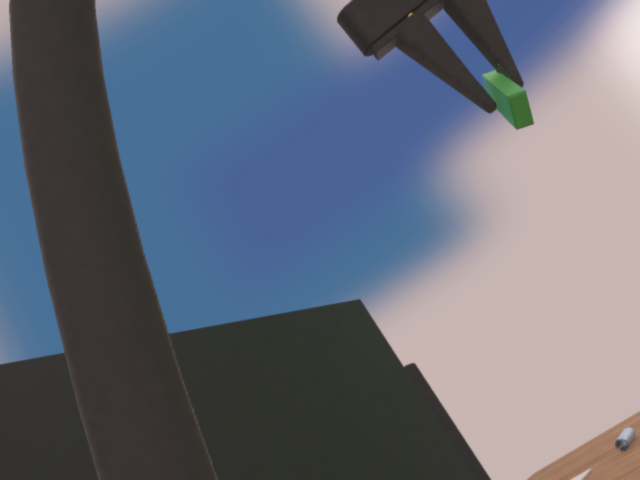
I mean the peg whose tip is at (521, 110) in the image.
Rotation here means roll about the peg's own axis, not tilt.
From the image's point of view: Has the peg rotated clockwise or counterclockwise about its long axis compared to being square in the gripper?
clockwise
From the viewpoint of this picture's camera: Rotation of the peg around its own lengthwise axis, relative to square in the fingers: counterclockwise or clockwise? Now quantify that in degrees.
clockwise, 18.4 degrees
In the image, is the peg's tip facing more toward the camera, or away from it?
toward
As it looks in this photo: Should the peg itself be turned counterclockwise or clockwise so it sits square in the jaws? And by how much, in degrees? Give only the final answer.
counterclockwise, 18.4 degrees
